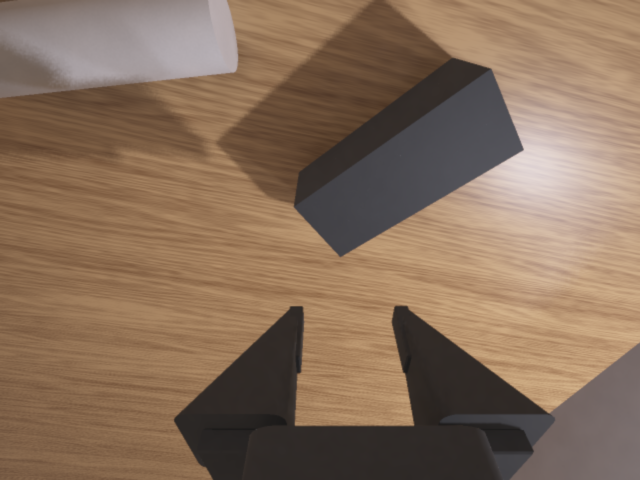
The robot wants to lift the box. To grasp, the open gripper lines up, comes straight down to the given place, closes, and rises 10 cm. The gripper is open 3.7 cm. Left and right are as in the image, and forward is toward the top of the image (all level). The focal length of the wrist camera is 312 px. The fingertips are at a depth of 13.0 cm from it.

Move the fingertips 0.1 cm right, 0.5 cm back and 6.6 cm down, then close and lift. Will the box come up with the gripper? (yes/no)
no

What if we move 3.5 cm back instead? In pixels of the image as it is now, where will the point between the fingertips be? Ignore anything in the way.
[344, 363]

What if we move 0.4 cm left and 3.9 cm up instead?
[342, 408]

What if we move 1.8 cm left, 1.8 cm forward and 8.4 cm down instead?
[310, 187]

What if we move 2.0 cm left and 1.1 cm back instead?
[300, 330]
